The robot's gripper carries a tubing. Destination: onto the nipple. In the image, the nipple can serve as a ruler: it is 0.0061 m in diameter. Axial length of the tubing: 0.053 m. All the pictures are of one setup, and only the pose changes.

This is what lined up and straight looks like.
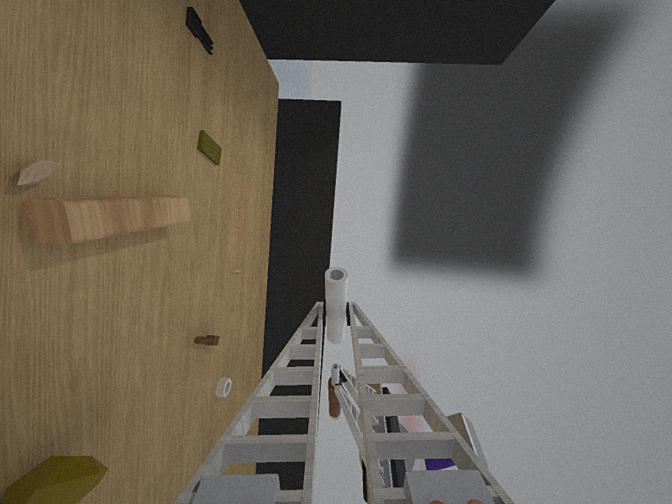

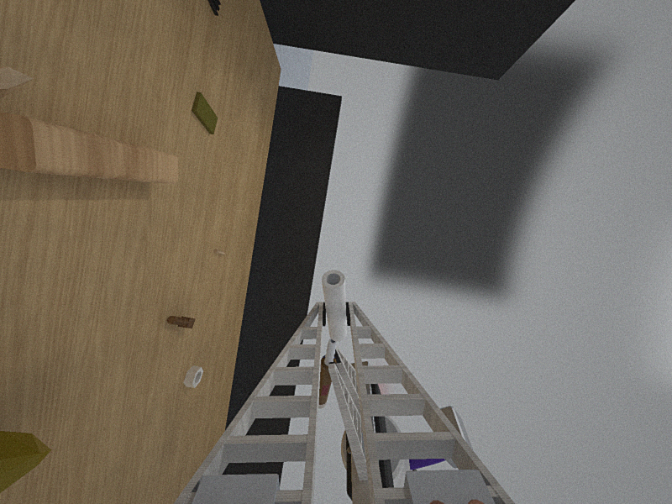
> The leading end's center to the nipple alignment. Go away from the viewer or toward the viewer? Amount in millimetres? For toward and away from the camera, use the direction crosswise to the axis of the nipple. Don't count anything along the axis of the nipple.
2 mm away

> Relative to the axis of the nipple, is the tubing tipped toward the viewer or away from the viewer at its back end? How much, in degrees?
8° toward
